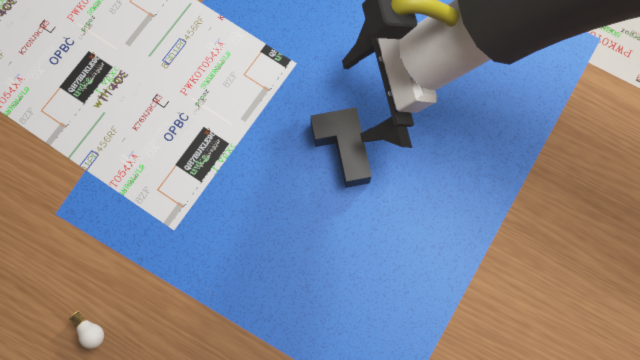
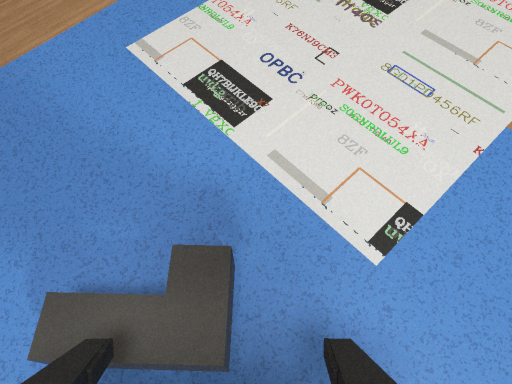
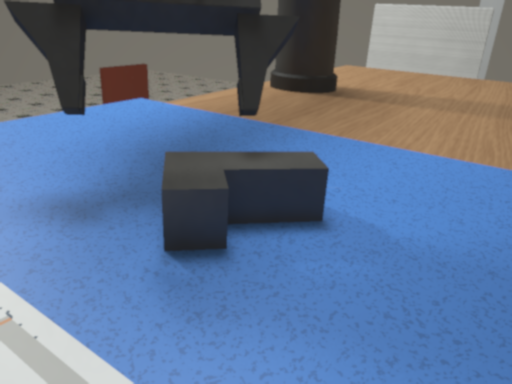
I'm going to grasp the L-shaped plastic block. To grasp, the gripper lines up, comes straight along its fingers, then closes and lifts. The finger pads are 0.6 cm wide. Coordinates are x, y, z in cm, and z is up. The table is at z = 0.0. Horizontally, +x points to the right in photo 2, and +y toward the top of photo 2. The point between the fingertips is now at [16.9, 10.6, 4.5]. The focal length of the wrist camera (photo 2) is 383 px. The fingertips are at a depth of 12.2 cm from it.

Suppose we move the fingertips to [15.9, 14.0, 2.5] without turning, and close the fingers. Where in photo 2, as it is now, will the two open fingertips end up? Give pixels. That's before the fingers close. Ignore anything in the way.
[120, 264] and [283, 263]

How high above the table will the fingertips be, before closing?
2.5 cm

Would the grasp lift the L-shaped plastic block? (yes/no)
yes

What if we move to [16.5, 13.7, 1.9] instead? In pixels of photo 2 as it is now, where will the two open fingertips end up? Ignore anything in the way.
[137, 276] and [297, 275]

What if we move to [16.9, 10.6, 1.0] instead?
[142, 358] and [310, 358]
